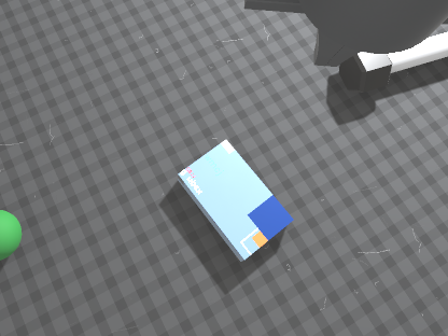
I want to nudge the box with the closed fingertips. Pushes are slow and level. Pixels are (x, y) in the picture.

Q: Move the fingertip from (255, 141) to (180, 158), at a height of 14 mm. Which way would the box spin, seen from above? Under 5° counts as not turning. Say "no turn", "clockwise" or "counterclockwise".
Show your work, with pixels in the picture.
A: In the picture, it goes mostly left.
The center of mass is at (233, 199).
The push's line passes above the center of mass.
Pushing left, above the center of mass, turns it counterclockwise.
Answer: counterclockwise
